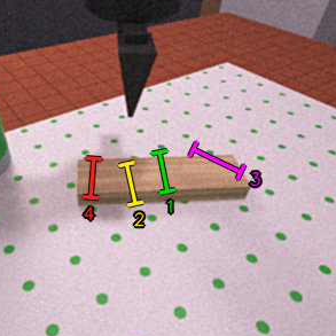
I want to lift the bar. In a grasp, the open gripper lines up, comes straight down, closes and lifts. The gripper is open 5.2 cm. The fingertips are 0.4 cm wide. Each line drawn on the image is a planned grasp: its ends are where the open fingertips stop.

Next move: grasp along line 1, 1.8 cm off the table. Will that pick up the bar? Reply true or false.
false
